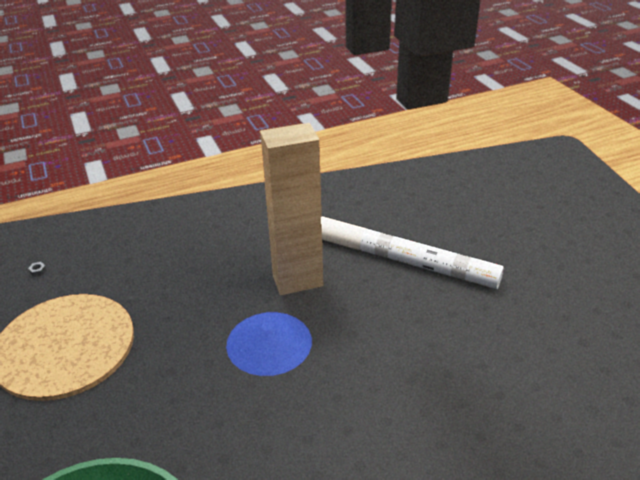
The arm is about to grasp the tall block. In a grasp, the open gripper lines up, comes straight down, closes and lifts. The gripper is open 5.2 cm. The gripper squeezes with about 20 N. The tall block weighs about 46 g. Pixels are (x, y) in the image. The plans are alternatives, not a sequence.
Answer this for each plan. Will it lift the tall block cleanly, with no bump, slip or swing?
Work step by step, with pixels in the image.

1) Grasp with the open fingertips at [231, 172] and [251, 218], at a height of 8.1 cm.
Way in: clear.
Between the pads: nothing. They close 0.6 cm to the side of it.
Answer: No.

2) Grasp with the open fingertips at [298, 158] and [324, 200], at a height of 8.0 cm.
Way in: clear.
The fingers overlap it by 3.5 cm from their tips.
Width at the pads: 2.1 cm
Once gripped, the pads press on it head-on.
Weight: about 46 g
Center of mass: [294, 214], 1.2 cm horizontally from the middle of where it's gripped
The pads can hold that.
Answer: Yes.

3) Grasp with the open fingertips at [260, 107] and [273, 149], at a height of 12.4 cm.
Way in: clear.
Between the pads: nothing. They close 0.8 cm short of it.
Answer: No.

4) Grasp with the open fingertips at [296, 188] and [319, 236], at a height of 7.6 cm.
Way in: a finger hits the tall block at [307, 130].
Answer: No.

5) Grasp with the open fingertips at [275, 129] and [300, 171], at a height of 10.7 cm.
Way in: clear.
The fingers overlap it by 0.8 cm from their tips.
Width at the pads: 2.2 cm
Once gripped, the pads press on it head-on.
Weight: about 46 g
Center of mass: [294, 214], 0.3 cm horizontally from the middle of where it's gripped
The pads can hold that.
Answer: Yes.

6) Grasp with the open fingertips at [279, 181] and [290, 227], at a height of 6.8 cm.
Way in: clear.
The fingers overlap it by 4.8 cm from their tips.
Width at the pads: 2.2 cm
Once gripped, the pads press on it head-on.
Weight: about 46 g
Center of mass: [294, 214], 0.8 cm horizontally from the middle of where it's gripped
The pads can hold that.
Answer: Yes.
